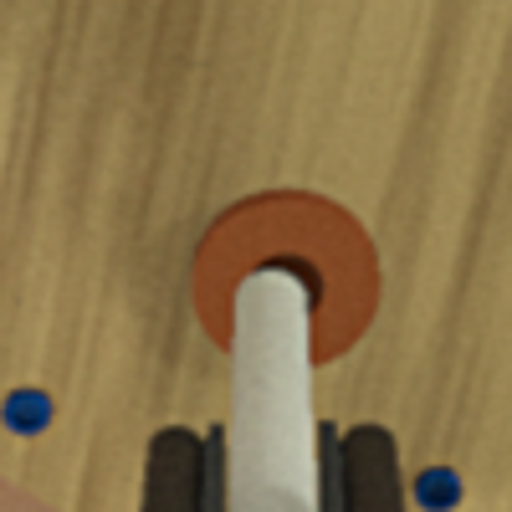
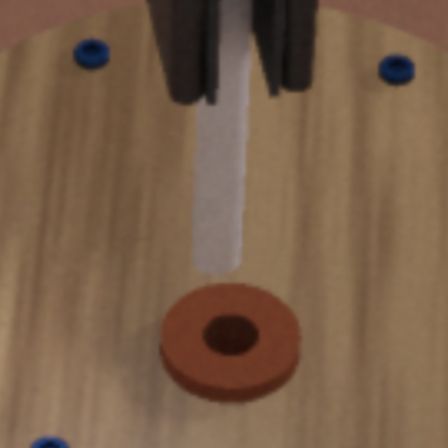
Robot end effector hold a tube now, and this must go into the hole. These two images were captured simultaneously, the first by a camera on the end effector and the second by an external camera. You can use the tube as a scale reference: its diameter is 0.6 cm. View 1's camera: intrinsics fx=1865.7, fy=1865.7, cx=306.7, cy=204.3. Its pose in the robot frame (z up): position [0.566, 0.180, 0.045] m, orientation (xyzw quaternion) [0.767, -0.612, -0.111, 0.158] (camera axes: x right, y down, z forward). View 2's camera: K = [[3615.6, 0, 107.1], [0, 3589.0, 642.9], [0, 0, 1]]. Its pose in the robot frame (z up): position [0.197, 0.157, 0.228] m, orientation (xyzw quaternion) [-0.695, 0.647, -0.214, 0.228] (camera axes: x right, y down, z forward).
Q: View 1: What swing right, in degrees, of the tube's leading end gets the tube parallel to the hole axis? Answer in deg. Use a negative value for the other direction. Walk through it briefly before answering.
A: Leading end at (270, 303)
30 mm back along its center line: (272, 482)
If it were straight, that would be at (272, 482)
The difference has a component of 0.0 px right
At about 14.03 px/mm, that's 0.0 / 14.03 = 0.0 mm
Its back end leans asin(0.0 / 30) = 0° that way
Answer: 0
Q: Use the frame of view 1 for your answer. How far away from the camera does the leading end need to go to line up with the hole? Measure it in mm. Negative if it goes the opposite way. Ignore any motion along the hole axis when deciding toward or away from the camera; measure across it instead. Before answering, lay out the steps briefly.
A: View 1: leading end at (270, 303), hole at (286, 288)
View 2: leading end at (216, 257), hole at (230, 334)
Let g be the gap along the axis, d the offset away from view 1's camera, and s the offset to the right in view 1
s ≈ -1.5 mm
In view 1 it looks 1.2 mm out along the axis: 0.42 g + 0.91 d + 0.01 s = 1.2
In view 2 it looks 9.5 mm out along the axis: 0.66 g - 0.73 d + 0.17 s = 9.5
Solving: g = 10.8 mm, d = -3.6 mm
Answer: 3.6
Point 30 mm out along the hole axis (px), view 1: (291, 450)
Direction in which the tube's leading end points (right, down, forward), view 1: [-0.02, -0.38, 0.93]
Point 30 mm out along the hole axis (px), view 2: (238, 167)
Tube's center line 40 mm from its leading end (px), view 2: (225, 20)
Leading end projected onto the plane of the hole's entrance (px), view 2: (214, 315)
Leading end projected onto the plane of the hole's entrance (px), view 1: (269, 253)
